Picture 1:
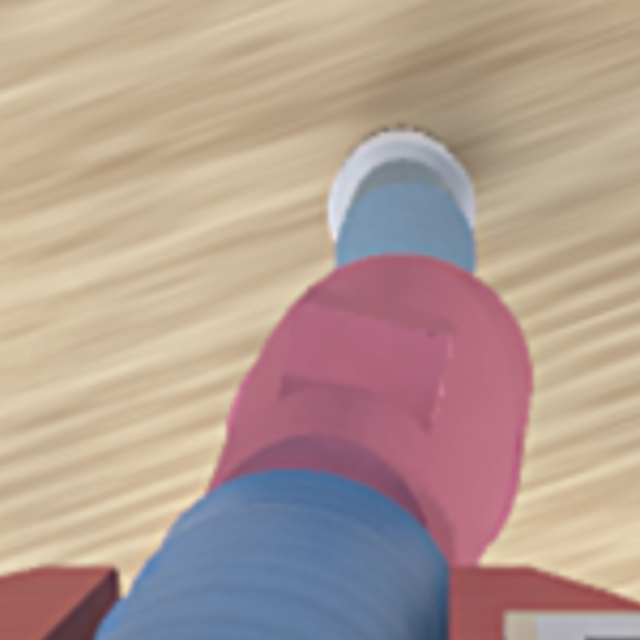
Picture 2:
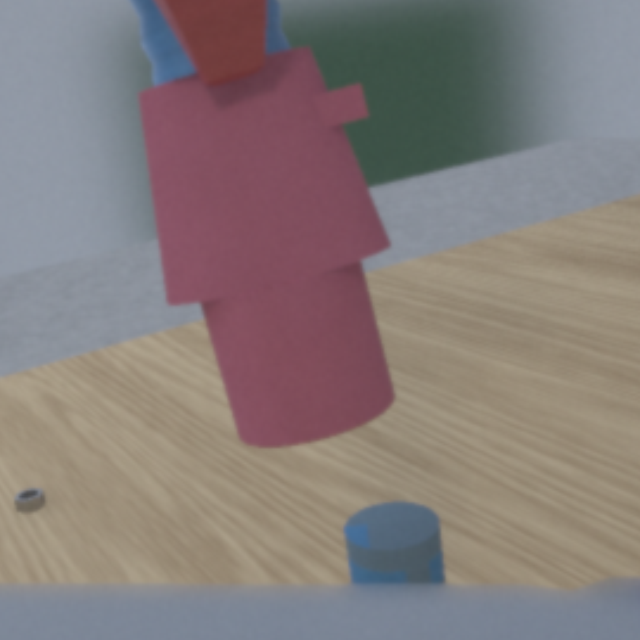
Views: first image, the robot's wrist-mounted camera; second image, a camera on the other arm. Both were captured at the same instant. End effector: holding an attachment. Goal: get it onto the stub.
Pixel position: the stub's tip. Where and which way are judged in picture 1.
[405, 256]
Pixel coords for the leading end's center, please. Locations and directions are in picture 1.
[405, 379]
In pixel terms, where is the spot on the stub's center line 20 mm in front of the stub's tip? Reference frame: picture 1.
[407, 283]
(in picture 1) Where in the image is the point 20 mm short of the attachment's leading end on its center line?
[370, 461]
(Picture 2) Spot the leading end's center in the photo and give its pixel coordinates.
[317, 417]
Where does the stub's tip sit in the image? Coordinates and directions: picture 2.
[391, 524]
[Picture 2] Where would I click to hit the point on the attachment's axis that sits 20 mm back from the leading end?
[277, 270]
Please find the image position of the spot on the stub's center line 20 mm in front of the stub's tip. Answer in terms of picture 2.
[375, 391]
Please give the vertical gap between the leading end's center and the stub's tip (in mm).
18
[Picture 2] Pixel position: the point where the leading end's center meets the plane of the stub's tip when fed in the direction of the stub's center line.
[334, 536]
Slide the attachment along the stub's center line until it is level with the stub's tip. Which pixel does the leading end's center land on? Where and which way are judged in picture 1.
[404, 343]
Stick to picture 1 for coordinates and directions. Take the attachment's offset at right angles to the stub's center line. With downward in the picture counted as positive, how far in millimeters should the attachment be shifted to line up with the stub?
-8 mm
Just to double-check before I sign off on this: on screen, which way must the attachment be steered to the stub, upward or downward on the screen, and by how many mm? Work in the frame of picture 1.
Upward, 8 mm
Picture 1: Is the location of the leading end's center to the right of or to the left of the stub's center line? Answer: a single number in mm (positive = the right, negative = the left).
0
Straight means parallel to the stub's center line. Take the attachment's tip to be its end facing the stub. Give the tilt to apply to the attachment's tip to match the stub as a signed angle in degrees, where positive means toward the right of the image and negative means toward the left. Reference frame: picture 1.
-7.5°
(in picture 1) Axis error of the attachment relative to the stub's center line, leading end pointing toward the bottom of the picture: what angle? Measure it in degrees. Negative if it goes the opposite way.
-5.7
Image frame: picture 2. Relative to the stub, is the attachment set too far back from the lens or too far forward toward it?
Too far forward toward the lens, 1 mm.
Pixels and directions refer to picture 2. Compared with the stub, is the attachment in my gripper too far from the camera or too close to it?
It's too close to the camera.
